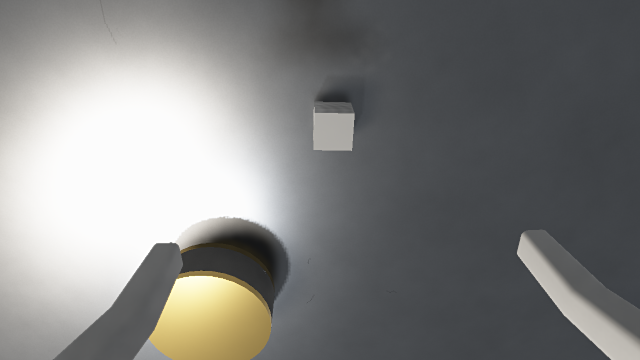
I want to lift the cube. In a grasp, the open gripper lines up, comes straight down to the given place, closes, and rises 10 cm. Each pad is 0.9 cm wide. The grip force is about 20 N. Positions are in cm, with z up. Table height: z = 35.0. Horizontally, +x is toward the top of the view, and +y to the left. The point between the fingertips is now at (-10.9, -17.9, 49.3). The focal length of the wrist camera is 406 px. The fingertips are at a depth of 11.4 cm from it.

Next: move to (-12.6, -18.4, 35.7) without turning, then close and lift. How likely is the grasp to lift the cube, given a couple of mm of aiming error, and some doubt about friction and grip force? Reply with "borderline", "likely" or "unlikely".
likely

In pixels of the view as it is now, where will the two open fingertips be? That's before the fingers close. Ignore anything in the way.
(256, 138) and (414, 133)

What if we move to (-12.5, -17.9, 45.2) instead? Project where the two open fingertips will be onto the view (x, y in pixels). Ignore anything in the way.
(217, 223) and (460, 215)

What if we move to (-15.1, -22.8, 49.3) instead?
(351, 356) and (636, 345)

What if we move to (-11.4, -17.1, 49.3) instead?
(155, 271) and (487, 259)

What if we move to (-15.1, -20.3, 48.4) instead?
(276, 336) and (547, 325)

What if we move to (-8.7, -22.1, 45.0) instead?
(324, 128) and (590, 120)

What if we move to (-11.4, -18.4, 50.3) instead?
(192, 293) and (549, 280)
